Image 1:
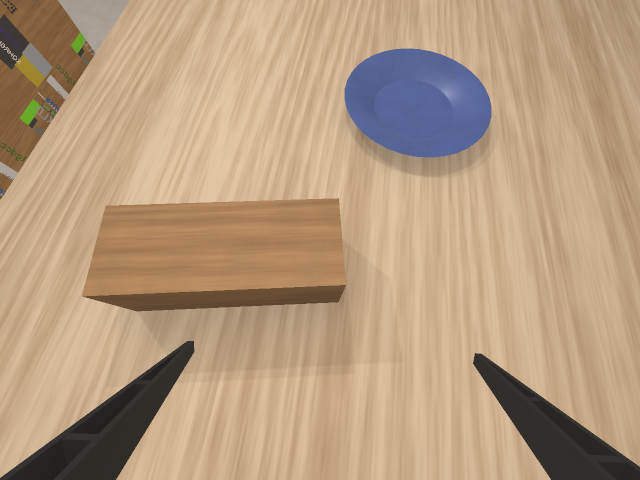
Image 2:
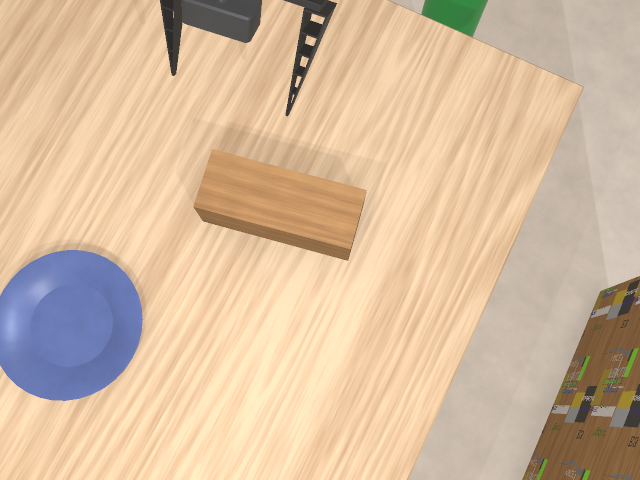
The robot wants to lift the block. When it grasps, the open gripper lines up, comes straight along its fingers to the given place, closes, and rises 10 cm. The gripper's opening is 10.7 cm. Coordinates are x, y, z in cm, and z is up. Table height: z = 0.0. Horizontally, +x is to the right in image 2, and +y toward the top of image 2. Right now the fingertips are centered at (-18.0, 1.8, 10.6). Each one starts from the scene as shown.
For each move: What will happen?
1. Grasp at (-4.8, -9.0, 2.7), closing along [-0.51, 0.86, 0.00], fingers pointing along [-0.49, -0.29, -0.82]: A finger catches its edge, and pushes it aside.
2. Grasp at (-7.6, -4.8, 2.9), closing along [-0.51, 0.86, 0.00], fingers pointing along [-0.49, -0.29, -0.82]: It slips out as the fingers close.
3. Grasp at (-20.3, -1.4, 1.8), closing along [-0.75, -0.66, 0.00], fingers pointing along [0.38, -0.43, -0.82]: A finger catches its edge, and pushes it aside.
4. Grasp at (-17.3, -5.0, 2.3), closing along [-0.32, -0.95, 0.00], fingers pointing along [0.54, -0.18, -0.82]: It's held firmly, and lifts cleanly.
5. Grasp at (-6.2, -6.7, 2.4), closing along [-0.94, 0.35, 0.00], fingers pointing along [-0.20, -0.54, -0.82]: A finger hits the block on the way in.
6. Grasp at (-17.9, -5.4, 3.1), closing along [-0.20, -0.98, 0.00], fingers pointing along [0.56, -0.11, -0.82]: It's held firmly, and lifts cleanly.
